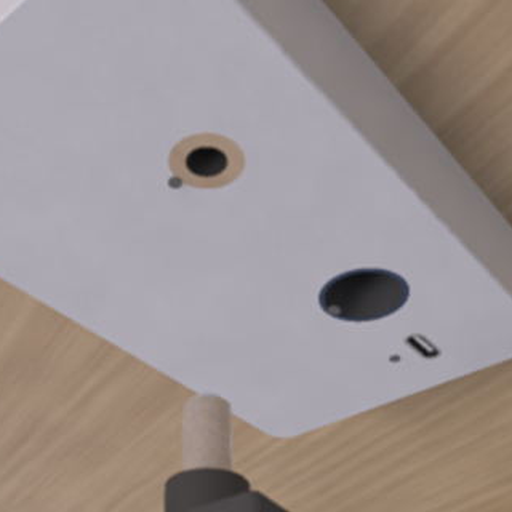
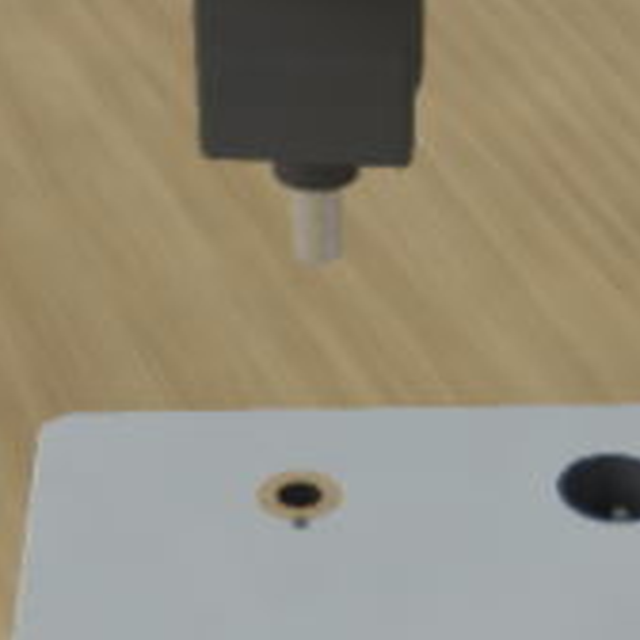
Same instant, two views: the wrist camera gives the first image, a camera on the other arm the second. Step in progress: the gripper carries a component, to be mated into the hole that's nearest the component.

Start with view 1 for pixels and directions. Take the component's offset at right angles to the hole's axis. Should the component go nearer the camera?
Yes
